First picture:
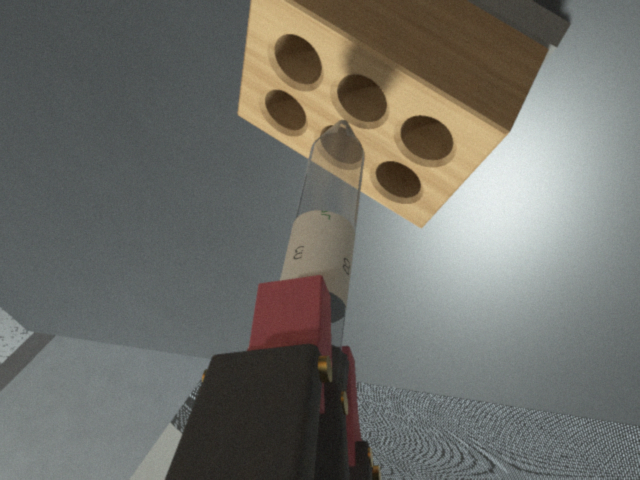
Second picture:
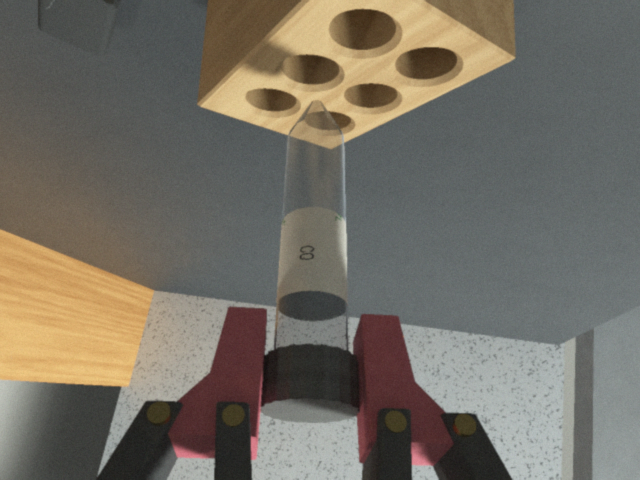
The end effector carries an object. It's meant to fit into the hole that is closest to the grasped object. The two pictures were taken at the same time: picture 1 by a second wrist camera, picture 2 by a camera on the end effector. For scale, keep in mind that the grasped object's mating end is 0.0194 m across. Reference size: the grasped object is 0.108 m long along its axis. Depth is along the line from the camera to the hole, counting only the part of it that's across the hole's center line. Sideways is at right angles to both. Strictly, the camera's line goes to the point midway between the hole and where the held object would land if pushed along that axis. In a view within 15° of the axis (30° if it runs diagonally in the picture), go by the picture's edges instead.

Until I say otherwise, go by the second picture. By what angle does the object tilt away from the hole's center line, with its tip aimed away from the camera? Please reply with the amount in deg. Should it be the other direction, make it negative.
21
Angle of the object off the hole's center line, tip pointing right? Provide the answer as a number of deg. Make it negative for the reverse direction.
-1
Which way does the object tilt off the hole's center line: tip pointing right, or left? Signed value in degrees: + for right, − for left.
-1
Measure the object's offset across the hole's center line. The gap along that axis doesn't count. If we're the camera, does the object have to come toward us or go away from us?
toward us
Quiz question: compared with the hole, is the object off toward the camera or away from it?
Away from it
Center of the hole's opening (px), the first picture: [359, 102]
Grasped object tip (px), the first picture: [342, 125]
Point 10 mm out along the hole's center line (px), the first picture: [347, 118]
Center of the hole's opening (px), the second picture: [310, 74]
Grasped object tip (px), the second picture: [316, 105]
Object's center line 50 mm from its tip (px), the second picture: [314, 216]
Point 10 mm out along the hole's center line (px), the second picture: [308, 99]
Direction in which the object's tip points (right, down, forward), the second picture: [0.02, -0.84, 0.54]
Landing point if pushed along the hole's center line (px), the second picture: [318, 78]
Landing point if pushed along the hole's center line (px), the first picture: [355, 108]
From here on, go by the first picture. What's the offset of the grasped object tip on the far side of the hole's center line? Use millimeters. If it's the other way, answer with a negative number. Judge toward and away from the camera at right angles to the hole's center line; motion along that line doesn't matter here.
3.9
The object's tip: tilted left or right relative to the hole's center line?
Left
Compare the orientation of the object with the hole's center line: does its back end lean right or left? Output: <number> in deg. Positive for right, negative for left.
16
